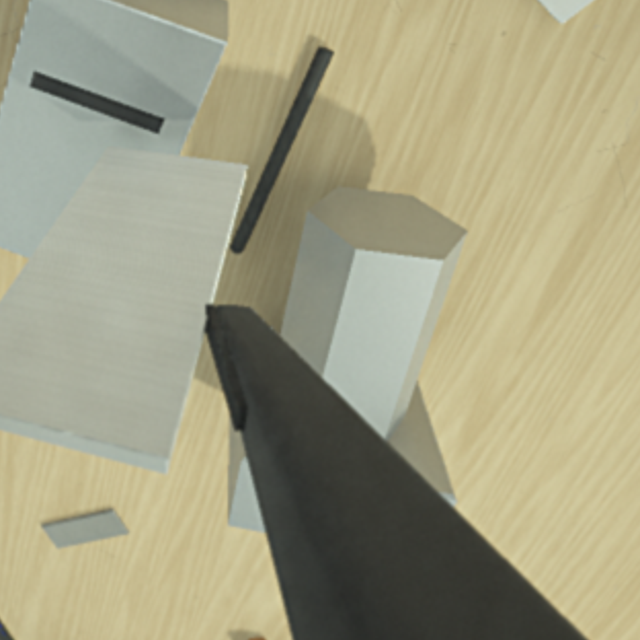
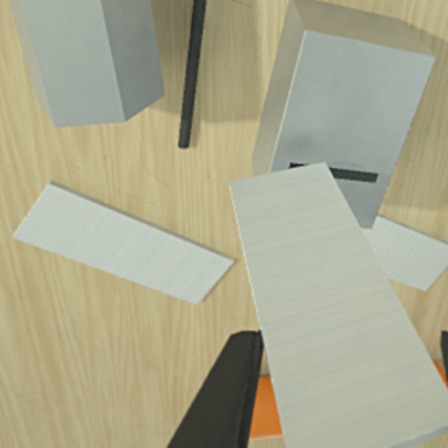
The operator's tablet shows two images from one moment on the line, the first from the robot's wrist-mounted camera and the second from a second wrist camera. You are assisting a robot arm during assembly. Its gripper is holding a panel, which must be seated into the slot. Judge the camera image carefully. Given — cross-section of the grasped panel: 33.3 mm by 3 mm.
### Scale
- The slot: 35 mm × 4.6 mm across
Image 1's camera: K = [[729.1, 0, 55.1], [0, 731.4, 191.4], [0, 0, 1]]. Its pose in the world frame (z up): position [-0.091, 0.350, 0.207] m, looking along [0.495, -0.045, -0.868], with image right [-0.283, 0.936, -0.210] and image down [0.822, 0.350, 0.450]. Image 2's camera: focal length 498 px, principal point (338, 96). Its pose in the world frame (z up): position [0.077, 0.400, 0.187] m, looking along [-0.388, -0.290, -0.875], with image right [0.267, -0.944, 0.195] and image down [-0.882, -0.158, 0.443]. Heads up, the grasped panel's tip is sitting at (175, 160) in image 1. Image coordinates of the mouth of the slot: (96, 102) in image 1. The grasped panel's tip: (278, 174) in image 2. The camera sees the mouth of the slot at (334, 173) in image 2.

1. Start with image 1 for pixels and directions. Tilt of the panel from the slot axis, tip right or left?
right
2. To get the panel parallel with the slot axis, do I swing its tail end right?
yes
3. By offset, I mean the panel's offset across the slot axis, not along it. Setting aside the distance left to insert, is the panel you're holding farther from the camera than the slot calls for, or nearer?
Farther
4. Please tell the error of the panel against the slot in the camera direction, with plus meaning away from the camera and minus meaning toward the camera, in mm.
+4.6 mm
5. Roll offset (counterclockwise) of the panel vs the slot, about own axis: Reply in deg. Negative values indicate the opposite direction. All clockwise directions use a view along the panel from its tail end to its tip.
17
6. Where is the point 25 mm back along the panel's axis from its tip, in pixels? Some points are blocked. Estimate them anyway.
(153, 207)
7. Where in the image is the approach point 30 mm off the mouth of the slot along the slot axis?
(73, 150)
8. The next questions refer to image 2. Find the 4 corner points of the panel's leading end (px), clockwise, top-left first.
(228, 181), (324, 161), (325, 168), (229, 188)
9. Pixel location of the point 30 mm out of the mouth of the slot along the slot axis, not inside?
(351, 227)
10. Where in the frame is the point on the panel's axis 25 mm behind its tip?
(295, 221)
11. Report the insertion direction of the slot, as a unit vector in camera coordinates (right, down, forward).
[-0.19, -0.44, 0.87]
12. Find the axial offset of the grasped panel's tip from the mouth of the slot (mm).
9.6
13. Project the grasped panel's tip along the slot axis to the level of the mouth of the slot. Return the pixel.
(275, 159)
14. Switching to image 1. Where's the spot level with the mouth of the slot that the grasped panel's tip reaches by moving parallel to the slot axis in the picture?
(178, 144)
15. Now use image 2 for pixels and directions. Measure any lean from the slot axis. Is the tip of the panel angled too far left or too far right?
Too far left
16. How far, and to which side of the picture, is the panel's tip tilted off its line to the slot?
7° to the left
